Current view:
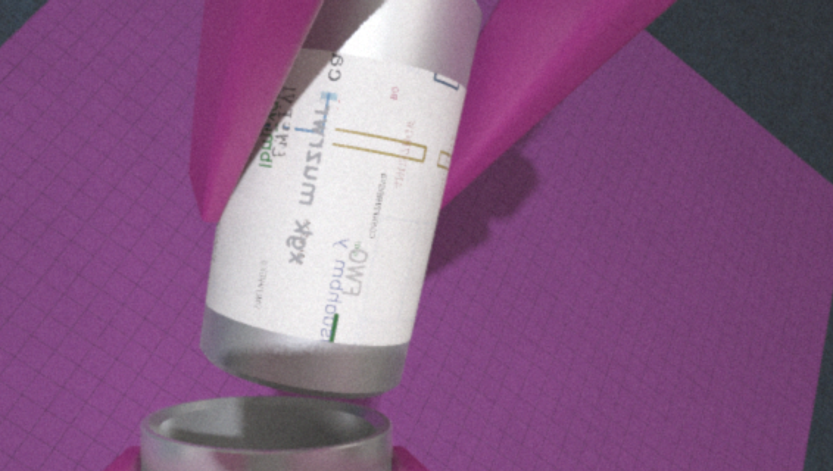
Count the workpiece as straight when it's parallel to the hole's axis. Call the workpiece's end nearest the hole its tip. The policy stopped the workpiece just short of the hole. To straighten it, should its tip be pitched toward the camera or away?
Its tip should be pitched toward the camera.
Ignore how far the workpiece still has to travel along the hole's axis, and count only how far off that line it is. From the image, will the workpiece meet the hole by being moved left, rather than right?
Yes
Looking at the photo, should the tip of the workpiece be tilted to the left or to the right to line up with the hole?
To the right.
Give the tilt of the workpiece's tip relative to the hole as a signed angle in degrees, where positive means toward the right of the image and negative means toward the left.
-10°
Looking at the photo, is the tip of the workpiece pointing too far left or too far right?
It's pointing too far left.
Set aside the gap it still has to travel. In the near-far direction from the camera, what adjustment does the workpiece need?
Move it nearer the camera.
